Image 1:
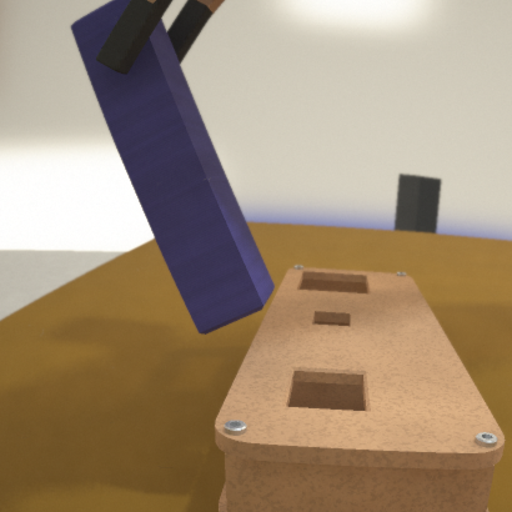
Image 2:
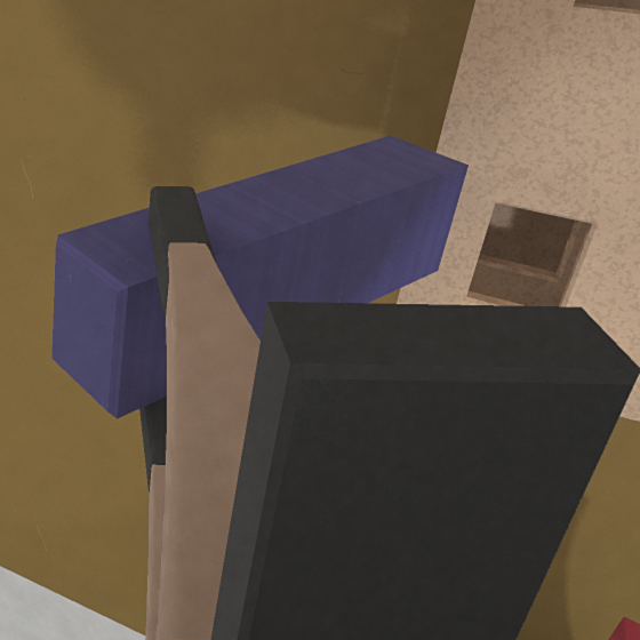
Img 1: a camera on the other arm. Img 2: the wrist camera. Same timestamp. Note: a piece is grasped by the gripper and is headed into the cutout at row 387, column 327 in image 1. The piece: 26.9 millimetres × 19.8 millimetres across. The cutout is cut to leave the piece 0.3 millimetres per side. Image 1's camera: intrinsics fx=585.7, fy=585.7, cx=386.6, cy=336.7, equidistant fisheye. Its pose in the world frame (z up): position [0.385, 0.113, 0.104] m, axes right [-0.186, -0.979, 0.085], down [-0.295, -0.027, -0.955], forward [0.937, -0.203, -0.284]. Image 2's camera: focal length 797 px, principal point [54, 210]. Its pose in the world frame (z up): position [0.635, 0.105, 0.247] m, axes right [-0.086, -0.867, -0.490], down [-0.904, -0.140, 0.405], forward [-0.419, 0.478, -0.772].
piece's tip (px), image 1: [240, 312]
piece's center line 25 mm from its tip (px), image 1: [205, 233]
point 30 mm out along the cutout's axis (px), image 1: [334, 278]
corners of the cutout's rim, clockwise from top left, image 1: [294, 367], [363, 371], [367, 409], [285, 405]
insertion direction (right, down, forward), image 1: [-0.09, 0.96, 0.28]
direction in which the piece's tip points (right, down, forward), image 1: [0.37, 0.89, 0.27]
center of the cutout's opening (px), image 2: [525, 263]
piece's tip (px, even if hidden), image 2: [416, 201]
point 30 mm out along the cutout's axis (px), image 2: [521, 327]
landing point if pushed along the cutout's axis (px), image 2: [425, 177]
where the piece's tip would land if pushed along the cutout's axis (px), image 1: [240, 360]

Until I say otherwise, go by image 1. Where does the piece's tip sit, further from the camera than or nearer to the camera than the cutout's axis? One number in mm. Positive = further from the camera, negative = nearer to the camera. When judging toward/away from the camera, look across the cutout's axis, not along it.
19.0

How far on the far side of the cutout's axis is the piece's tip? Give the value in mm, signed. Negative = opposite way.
19.0

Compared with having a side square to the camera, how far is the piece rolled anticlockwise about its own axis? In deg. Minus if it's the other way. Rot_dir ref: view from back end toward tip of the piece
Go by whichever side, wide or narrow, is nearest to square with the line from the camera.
-15

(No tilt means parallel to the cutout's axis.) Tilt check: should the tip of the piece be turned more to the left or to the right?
left

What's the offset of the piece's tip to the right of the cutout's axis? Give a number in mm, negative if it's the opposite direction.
-25.1

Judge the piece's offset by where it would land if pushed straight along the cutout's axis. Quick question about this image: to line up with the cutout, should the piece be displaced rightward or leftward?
It should be displaced rightward.
